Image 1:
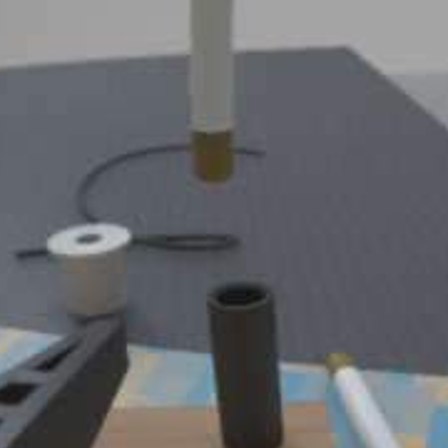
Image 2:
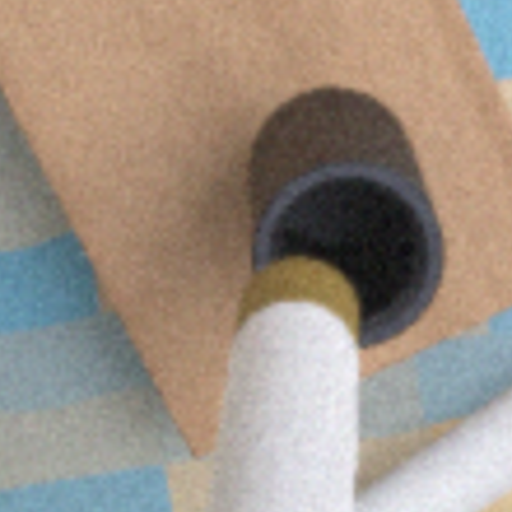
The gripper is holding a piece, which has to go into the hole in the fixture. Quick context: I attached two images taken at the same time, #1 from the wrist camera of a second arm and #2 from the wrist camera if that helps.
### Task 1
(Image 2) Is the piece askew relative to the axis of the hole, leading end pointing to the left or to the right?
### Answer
right
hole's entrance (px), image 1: (240, 293)
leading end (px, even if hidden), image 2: (298, 313)
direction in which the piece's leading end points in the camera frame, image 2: [0.05, -0.36, 0.93]
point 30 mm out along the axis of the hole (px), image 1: (232, 182)
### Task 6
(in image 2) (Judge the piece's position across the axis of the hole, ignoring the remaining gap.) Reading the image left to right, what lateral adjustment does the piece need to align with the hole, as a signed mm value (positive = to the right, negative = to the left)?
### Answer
+5.3 mm
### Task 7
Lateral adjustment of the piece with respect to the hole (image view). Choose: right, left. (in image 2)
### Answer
Right
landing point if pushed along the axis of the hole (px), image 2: (290, 234)
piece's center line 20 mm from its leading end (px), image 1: (211, 96)
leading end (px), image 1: (213, 177)
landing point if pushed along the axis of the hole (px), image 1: (222, 300)
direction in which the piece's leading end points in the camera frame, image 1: [-0.05, 0.92, 0.39]
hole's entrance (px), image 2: (348, 256)
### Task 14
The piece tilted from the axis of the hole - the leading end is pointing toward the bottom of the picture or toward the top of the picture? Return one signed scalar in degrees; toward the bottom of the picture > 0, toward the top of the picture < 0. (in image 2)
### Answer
-4
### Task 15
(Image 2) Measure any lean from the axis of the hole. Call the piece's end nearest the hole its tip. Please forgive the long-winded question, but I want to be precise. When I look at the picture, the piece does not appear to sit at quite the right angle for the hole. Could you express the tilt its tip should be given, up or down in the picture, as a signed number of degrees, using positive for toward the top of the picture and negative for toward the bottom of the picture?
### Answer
-4°
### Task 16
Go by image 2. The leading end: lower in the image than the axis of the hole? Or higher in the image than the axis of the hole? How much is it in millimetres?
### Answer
2.1 mm higher
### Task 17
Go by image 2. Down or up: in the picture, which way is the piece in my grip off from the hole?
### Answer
up
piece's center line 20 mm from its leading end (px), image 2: (290, 393)
